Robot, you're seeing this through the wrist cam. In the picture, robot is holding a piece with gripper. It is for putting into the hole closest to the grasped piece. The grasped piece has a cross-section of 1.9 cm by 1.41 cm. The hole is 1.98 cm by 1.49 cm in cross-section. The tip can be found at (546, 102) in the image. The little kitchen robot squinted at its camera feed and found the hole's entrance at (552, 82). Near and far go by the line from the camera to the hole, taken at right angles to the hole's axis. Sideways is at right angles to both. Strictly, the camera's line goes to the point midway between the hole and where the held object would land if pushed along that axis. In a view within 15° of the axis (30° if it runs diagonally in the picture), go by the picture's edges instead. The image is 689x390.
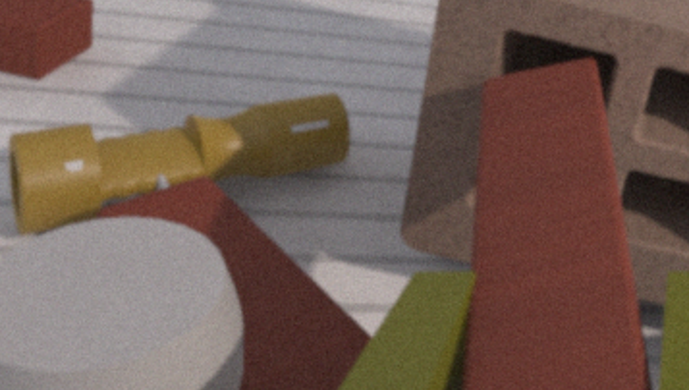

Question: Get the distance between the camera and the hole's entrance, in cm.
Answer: 15.7 cm
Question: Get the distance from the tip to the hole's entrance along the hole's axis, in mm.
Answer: 4 mm
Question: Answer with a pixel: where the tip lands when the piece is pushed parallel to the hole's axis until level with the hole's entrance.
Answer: (550, 91)
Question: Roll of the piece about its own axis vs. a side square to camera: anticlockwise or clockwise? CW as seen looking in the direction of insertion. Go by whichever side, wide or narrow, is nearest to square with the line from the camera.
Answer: anticlockwise
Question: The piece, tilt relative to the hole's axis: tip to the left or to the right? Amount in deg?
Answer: left, 12°
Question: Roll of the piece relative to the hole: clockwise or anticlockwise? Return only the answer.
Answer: anticlockwise
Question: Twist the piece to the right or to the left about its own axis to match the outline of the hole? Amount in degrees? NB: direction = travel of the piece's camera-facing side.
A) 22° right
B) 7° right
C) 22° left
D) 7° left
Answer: A
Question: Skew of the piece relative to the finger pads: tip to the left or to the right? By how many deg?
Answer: left, 12°
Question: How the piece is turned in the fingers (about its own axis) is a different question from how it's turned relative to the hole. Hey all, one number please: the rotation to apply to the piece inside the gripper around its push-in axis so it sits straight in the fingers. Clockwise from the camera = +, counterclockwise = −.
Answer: 7°
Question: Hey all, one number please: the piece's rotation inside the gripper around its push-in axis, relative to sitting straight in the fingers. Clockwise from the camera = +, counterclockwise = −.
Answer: -7°
